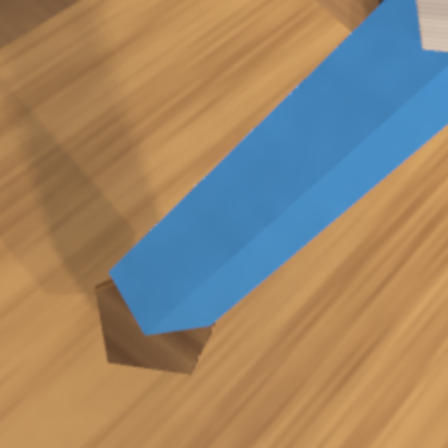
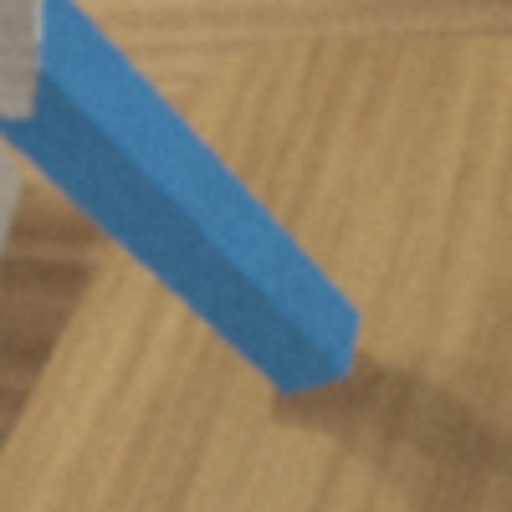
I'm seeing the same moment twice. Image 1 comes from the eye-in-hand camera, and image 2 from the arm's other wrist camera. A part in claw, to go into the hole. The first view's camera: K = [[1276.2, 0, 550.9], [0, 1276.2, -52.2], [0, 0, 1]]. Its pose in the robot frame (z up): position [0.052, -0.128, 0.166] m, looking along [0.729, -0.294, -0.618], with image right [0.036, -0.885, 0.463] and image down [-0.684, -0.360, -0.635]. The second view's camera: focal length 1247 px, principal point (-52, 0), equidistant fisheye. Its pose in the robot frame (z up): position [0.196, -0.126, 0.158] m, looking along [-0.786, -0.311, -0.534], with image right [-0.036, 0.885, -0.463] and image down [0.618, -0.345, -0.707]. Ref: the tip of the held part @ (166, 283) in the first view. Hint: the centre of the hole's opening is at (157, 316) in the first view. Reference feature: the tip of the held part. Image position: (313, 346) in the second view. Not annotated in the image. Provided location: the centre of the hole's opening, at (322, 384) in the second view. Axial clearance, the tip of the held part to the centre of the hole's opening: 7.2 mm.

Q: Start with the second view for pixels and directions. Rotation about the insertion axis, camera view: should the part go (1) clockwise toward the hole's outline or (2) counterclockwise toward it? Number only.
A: 1
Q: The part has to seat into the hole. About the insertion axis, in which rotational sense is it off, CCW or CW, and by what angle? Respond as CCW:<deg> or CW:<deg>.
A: CCW:22
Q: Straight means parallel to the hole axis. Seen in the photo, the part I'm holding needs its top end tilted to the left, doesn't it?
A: No
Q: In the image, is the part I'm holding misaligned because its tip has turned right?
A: Yes
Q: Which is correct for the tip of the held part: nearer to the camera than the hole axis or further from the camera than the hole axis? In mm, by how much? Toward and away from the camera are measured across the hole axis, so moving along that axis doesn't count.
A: 0.1 mm further
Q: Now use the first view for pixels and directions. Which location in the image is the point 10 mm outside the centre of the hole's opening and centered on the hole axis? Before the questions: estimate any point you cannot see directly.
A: (185, 269)
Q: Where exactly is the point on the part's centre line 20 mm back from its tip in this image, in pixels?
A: (269, 189)
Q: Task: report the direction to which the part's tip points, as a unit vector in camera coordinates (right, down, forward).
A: [-0.63, 0.57, 0.54]
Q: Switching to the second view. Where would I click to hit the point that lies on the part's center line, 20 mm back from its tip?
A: (221, 254)
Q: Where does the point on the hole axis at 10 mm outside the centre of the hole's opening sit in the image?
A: (298, 337)
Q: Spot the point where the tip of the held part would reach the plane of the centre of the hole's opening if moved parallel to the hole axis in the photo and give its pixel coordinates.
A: (330, 379)
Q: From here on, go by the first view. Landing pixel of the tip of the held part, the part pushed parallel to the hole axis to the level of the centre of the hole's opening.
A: (147, 316)
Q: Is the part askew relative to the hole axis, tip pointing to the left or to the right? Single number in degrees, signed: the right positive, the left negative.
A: -11
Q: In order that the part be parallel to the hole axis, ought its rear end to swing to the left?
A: Yes
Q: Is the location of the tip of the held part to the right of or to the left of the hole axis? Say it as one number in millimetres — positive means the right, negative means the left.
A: -0.9
